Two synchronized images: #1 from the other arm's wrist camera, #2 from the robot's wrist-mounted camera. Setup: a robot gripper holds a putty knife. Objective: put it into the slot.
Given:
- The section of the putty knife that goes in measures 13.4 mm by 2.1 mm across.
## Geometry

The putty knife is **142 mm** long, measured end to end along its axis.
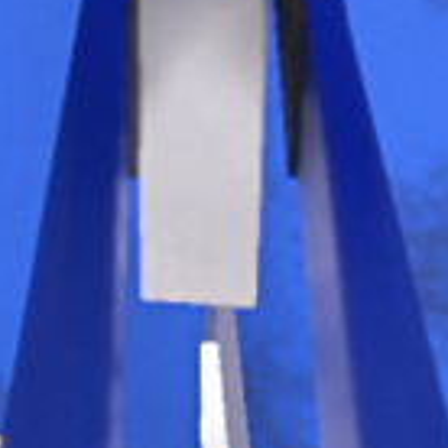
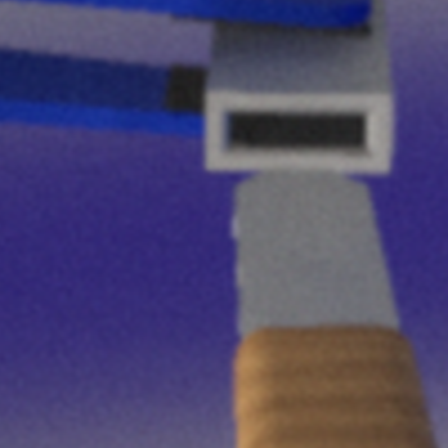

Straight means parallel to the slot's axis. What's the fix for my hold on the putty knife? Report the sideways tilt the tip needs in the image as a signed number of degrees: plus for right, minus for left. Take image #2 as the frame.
3°

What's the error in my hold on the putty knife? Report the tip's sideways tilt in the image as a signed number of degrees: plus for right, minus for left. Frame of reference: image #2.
-3°

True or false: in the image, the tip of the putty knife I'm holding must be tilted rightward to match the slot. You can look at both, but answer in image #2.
True

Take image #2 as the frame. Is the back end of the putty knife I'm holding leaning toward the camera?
Yes.

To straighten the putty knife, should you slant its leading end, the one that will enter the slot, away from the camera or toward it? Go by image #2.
toward

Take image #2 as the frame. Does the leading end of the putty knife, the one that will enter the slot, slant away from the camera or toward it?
away
